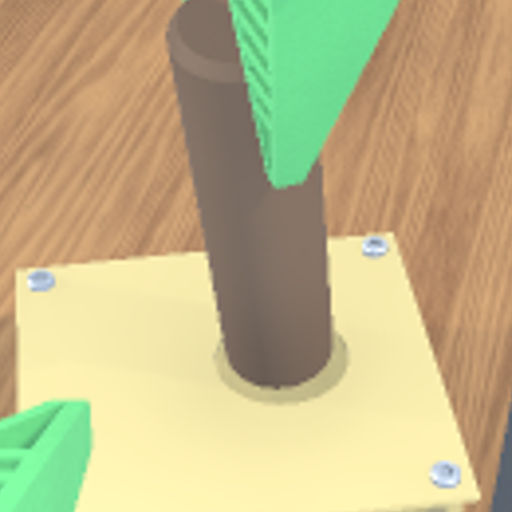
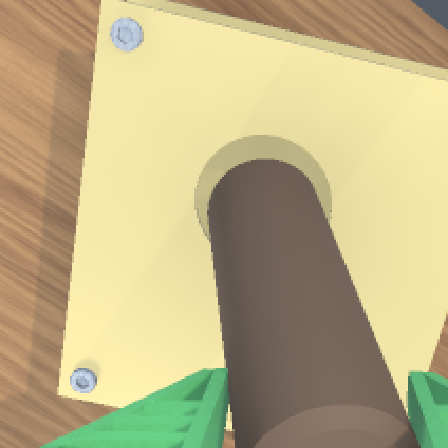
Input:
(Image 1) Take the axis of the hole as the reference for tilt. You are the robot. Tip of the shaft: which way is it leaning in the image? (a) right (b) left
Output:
a

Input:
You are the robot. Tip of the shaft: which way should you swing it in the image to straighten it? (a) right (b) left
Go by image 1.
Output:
b

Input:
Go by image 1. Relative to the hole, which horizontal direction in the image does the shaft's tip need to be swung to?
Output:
Left

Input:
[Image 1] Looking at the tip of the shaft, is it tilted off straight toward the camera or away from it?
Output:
Away

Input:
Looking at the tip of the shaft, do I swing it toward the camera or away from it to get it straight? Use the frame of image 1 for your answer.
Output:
Toward
